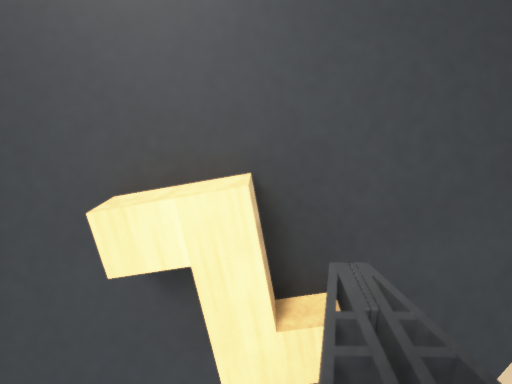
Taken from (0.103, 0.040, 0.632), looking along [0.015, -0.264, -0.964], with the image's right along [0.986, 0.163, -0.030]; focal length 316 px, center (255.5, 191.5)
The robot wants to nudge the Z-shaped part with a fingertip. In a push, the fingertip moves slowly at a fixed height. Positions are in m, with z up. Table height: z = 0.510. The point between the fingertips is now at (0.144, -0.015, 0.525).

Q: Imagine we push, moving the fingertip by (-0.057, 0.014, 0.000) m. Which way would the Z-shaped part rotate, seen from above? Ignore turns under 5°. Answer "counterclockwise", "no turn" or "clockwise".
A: counterclockwise

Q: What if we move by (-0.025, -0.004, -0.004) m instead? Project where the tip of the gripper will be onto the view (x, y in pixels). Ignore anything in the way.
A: (280, 268)
